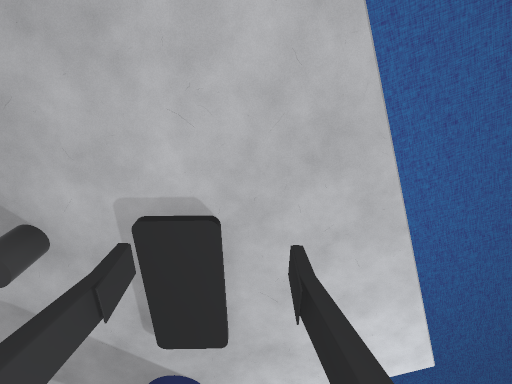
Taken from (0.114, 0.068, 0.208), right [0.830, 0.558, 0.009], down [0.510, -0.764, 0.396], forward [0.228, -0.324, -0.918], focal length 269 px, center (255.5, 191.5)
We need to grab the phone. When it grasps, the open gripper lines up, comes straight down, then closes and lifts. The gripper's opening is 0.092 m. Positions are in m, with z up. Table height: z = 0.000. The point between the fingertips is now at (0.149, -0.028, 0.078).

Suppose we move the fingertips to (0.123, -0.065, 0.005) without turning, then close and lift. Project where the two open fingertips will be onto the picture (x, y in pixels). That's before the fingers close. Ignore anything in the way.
(121, 221) and (229, 222)

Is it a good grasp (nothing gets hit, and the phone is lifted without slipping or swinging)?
Yes.

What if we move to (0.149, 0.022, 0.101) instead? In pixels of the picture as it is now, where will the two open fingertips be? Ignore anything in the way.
(158, 213) and (361, 216)

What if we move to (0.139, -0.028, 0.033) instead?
(144, 214) and (270, 216)

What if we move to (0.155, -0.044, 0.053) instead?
(146, 254) and (278, 256)
